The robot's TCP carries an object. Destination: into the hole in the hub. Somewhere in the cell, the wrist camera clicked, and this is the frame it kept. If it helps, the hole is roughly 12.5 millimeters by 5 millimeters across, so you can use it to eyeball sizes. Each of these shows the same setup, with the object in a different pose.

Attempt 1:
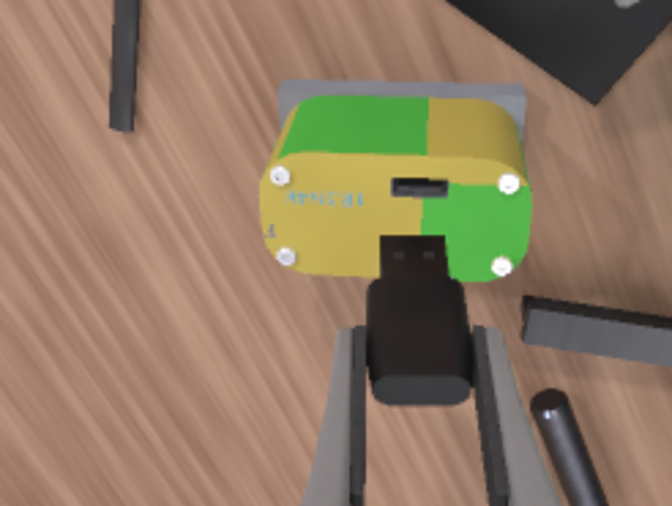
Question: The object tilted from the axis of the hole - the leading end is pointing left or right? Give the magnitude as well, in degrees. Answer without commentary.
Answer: 5° left

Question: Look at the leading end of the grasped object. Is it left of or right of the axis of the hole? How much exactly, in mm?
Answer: 1.0 mm left

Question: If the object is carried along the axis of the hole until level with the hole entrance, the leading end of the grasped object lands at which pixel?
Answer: [415, 174]

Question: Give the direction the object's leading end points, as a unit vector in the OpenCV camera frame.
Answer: [0.03, -0.55, 0.83]

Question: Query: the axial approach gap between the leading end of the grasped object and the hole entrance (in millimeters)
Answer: 25.4

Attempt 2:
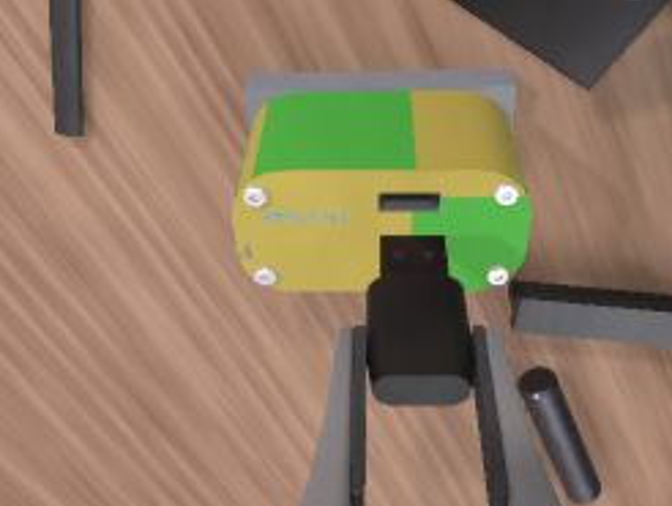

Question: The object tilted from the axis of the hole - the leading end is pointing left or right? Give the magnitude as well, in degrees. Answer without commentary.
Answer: 0°

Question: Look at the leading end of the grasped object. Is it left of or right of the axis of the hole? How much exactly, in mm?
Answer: 0.0 mm

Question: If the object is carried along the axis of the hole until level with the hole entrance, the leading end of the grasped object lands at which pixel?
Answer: [409, 202]

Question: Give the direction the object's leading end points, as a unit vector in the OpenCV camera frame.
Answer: [0.03, -0.55, 0.83]

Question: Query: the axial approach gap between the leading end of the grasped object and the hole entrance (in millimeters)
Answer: 12.0

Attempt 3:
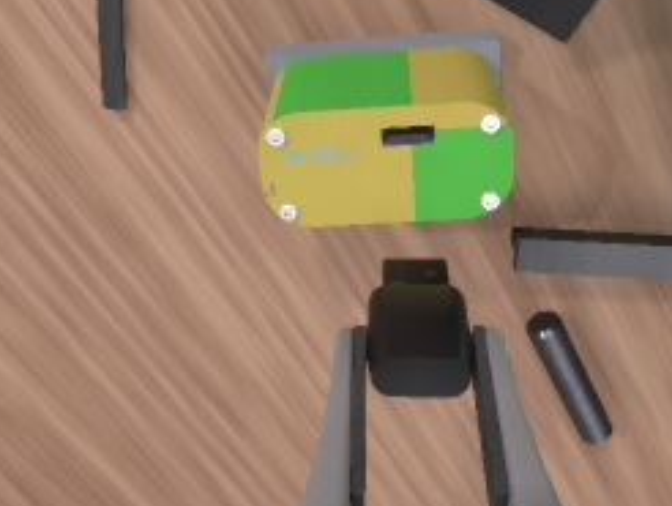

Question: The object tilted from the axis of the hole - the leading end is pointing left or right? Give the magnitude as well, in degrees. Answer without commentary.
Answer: 0°

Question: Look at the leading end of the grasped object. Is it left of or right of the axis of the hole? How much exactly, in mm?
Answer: 0.5 mm left

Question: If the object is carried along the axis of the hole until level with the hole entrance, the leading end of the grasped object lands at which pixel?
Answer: [407, 155]

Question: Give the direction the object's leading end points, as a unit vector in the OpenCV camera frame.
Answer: [0.06, -0.32, 0.95]

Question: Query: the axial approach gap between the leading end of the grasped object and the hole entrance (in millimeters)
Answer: 40.1

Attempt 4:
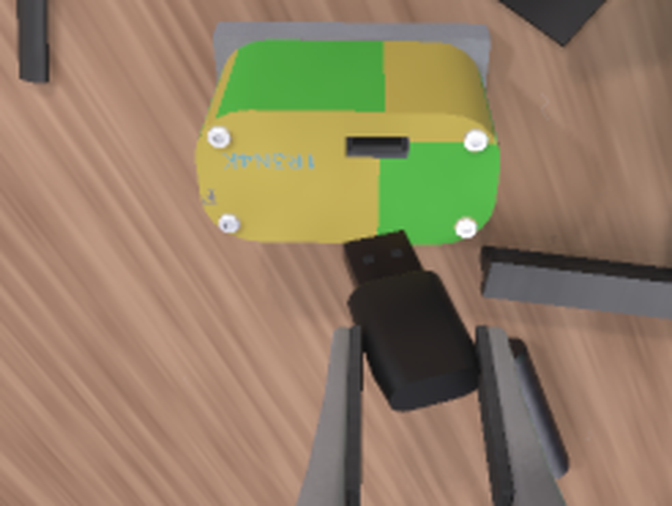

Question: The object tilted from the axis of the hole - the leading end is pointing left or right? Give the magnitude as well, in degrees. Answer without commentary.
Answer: 17° left

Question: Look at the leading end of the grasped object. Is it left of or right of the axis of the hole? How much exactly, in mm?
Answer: 0.8 mm left

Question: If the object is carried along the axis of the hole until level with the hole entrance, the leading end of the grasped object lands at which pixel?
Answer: [373, 190]

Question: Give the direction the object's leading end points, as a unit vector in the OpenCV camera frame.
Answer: [-0.27, -0.56, 0.79]

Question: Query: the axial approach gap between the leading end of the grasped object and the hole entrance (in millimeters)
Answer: 16.2

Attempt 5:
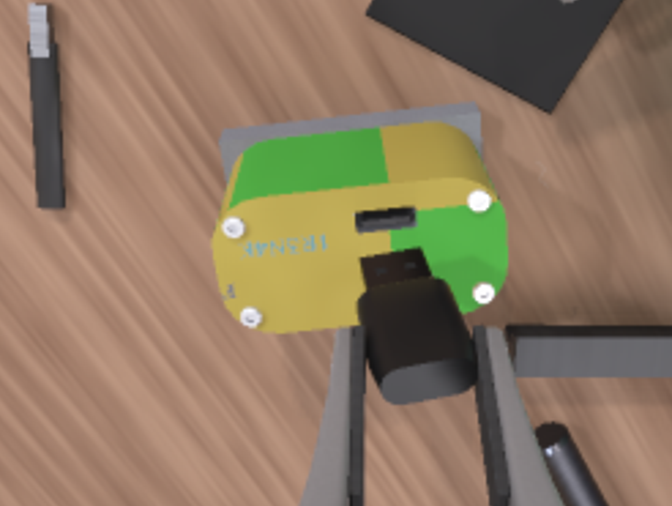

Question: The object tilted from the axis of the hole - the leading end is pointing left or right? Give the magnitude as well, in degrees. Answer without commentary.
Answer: 6° left

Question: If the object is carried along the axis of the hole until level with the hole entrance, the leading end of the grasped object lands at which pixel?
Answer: [387, 229]

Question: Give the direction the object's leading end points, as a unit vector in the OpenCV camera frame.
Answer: [-0.12, -0.39, 0.91]

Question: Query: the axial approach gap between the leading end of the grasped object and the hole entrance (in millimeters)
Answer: 12.0

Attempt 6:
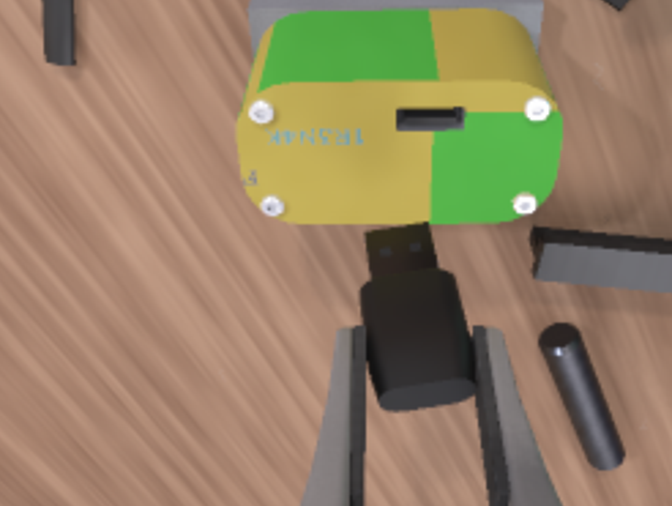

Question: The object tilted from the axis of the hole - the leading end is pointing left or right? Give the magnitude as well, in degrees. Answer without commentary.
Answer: 6° left

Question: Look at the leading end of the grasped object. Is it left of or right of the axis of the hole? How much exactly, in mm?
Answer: 7.6 mm left

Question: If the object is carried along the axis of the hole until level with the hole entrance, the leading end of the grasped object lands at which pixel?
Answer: [395, 196]

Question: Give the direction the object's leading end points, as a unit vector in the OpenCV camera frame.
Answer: [-0.09, -0.64, 0.76]

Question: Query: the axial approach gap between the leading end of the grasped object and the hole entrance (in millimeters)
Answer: 10.8

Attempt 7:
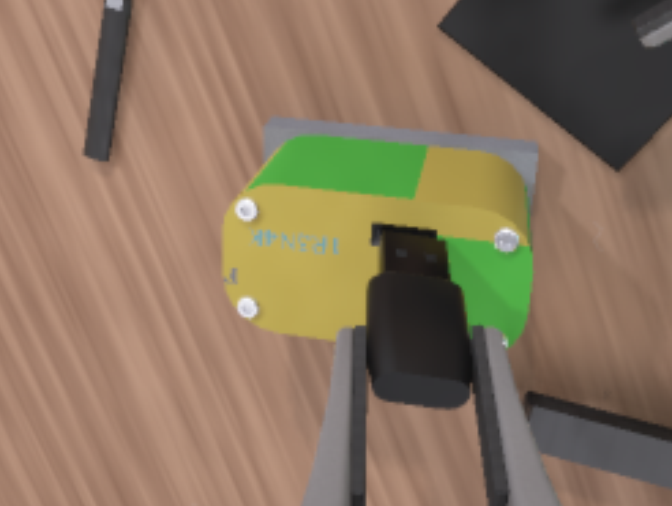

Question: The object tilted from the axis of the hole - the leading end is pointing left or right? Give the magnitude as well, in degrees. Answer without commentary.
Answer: 12° left

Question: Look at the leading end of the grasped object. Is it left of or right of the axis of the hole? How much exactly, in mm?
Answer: 1.8 mm right

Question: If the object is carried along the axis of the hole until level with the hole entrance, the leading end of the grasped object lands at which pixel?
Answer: [413, 238]

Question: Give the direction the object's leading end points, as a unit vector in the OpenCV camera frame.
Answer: [0.03, -0.55, 0.83]

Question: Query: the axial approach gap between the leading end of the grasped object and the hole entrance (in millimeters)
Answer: 1.8

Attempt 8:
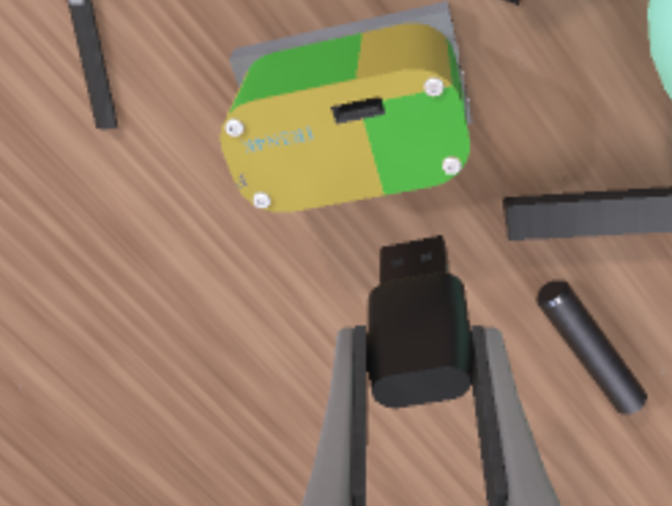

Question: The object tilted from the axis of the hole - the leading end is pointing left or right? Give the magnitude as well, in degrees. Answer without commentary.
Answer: 1° left

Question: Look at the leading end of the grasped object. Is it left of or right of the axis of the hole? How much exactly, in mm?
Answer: 13.4 mm right

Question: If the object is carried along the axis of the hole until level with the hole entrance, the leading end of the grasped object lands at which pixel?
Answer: [412, 130]

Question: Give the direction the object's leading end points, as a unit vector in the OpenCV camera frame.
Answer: [0.04, -0.50, 0.87]

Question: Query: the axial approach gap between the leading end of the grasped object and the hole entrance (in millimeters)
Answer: 46.5
